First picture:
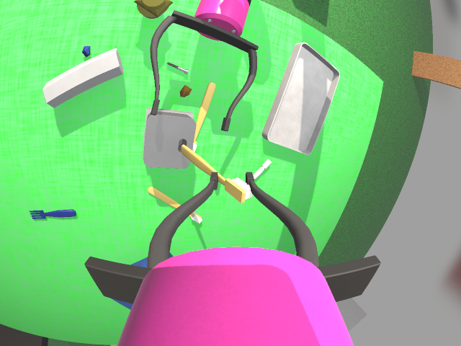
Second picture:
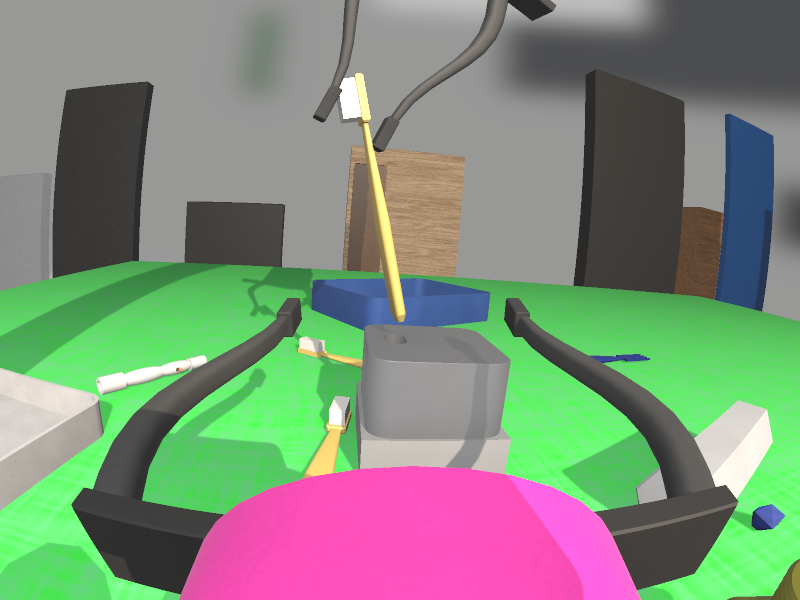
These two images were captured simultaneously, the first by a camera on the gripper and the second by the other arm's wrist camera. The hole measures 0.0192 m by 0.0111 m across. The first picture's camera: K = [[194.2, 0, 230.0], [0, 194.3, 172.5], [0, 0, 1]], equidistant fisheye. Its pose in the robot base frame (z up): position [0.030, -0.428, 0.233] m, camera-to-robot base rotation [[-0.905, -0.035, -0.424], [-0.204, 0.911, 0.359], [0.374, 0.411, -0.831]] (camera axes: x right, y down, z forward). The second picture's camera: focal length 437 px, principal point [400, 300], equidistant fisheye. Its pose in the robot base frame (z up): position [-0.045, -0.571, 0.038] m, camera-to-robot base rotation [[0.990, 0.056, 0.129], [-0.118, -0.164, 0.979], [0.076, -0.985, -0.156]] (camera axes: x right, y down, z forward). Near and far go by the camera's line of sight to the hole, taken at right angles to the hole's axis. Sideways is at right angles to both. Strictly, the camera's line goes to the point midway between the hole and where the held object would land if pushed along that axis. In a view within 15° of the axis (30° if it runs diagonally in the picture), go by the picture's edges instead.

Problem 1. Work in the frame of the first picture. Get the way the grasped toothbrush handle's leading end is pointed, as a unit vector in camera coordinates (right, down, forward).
[-0.58, -0.41, 0.70]
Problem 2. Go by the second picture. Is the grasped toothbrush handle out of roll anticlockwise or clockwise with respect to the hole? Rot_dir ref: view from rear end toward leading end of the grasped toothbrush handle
anticlockwise
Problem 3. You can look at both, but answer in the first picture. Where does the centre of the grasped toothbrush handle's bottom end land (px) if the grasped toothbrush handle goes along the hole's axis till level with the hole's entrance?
[181, 146]
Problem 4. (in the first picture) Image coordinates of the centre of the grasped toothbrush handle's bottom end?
[182, 148]
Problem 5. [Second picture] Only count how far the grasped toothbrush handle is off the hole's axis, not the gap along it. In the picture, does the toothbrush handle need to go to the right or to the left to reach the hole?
It needs to go to the left.
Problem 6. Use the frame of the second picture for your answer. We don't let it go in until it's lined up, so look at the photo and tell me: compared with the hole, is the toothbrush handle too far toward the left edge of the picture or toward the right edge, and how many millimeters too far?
Toward the right edge, 1.4 mm
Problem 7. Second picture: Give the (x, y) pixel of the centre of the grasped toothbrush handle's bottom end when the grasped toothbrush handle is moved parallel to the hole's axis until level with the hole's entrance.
[398, 338]
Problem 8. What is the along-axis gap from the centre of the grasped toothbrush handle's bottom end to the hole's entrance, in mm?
9.4 mm
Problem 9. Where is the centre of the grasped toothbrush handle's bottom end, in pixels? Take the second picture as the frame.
[399, 320]
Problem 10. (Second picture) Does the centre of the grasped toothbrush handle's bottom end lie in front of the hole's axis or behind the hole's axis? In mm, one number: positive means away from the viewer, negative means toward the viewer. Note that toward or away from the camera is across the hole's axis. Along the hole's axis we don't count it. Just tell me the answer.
+1.3
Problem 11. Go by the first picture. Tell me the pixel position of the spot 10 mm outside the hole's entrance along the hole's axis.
[183, 148]
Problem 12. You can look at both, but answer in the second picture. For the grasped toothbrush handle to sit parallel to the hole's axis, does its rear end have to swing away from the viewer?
yes
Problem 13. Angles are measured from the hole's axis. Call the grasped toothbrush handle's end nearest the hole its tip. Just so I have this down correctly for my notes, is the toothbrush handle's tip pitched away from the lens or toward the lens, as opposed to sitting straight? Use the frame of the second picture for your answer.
Away
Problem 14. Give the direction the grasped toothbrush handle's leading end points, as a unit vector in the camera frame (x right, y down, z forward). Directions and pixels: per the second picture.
[0.17, 0.97, 0.18]
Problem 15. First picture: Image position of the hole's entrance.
[182, 145]
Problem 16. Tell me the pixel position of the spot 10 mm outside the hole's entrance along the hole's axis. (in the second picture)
[396, 319]
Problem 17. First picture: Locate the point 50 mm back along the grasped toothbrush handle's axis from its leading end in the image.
[200, 162]
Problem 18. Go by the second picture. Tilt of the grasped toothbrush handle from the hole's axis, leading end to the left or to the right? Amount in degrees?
right, 14°
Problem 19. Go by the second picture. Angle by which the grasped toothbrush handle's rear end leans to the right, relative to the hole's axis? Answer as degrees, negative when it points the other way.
-14
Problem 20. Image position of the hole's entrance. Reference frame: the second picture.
[395, 338]
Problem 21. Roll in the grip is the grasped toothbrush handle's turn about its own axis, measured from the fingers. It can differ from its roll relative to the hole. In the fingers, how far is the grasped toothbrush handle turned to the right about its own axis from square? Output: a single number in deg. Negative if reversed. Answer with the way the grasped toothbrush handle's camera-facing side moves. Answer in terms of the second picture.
-4
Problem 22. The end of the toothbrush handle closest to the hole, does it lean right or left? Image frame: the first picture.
It leans left.
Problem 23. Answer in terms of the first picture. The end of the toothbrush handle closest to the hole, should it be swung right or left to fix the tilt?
It should be swung right.
